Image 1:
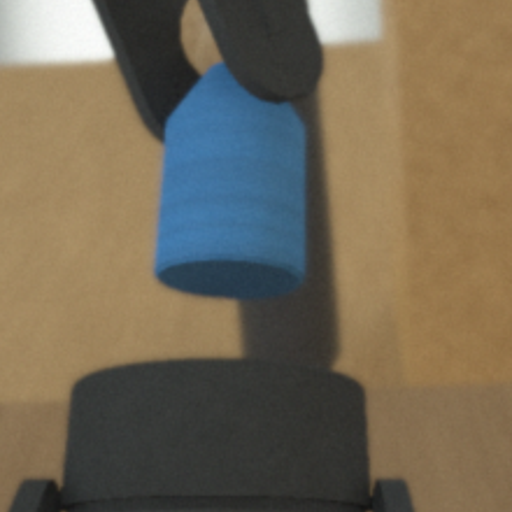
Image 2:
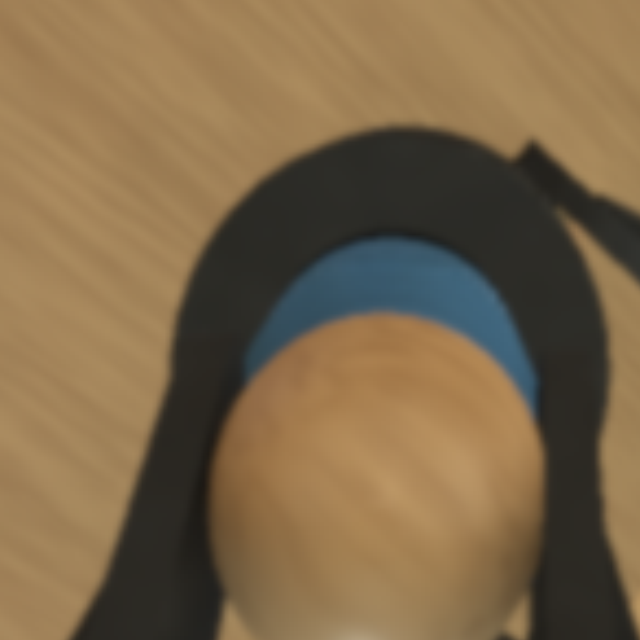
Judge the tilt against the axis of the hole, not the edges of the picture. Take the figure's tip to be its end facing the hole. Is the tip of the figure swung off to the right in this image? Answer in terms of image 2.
No.
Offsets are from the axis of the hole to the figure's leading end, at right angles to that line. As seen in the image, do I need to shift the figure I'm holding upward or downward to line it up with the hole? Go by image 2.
downward
